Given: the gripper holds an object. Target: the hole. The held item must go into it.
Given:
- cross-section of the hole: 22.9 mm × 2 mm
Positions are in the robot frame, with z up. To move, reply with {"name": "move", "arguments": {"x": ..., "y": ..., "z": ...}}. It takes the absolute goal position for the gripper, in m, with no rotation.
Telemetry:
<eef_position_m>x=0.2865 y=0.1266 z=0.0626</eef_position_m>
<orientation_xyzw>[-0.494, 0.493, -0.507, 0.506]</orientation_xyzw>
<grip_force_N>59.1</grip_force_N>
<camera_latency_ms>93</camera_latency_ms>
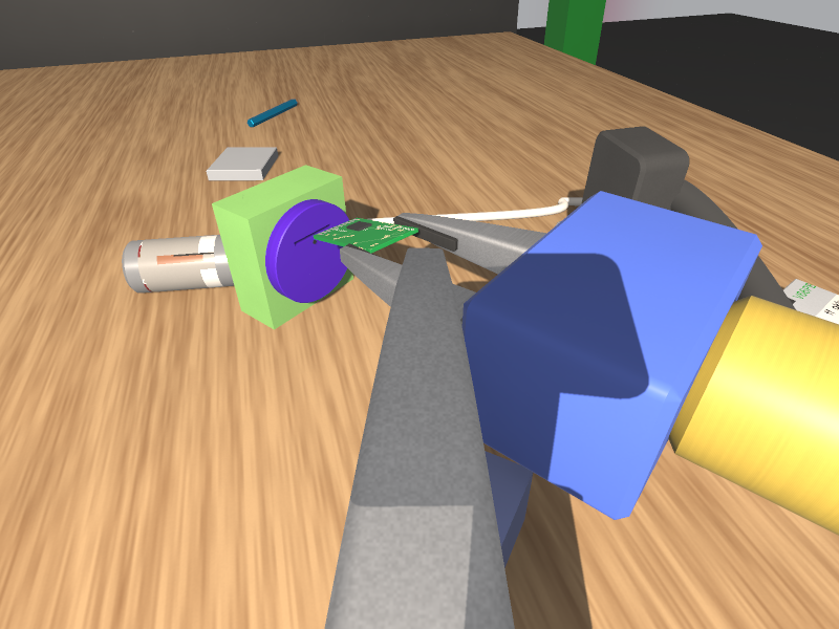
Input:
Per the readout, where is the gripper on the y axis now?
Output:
0.1266
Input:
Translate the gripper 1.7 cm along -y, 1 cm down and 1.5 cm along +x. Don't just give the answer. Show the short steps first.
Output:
Now at x=0.2865 y=0.1266 z=0.0626
Move by x=0.0150 y=-0.0170 z=-0.0100
x: 0.2865 + 0.0150 = 0.3015
y: 0.1266 - 0.0170 = 0.1096
z: 0.0626 - 0.0100 = 0.0526
Answer: {"name": "move", "arguments": {"x": 0.3015, "y": 0.1096, "z": 0.0526}}
